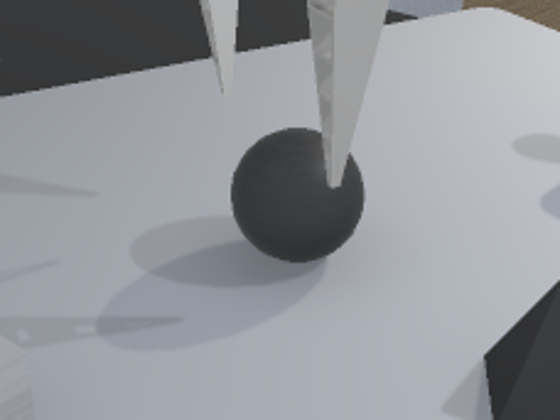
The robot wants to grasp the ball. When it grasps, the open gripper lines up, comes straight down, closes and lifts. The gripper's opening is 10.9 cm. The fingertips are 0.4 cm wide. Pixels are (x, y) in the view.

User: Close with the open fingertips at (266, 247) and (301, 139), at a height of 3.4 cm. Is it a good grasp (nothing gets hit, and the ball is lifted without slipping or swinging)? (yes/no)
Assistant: yes
